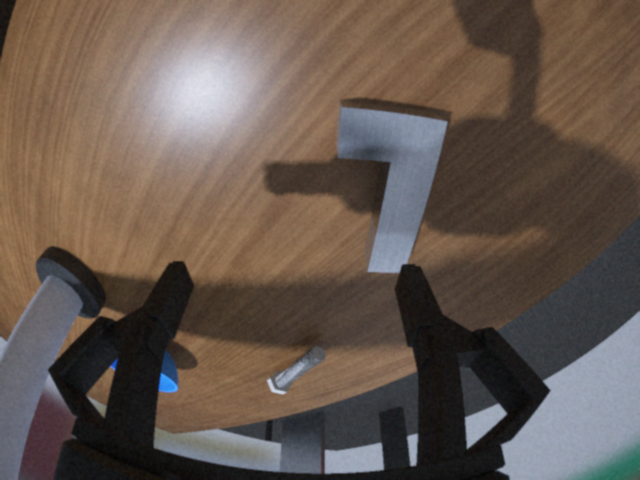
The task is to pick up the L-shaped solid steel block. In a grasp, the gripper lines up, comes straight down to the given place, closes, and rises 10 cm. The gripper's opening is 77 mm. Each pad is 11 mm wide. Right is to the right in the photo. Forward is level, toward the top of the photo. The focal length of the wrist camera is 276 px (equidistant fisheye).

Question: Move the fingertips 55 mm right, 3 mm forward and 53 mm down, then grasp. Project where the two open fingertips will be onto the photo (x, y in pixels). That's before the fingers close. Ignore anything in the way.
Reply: [332, 193] and [470, 199]

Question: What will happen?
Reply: It's held firmly, and lifts cleanly.

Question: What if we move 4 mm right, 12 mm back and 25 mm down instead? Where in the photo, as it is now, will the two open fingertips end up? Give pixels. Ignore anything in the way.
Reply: [221, 253] and [389, 255]

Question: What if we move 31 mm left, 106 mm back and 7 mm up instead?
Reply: [202, 386] and [315, 396]

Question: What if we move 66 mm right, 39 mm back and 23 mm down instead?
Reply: [352, 295] and [482, 290]

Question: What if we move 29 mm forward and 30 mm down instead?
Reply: [198, 169] and [392, 168]
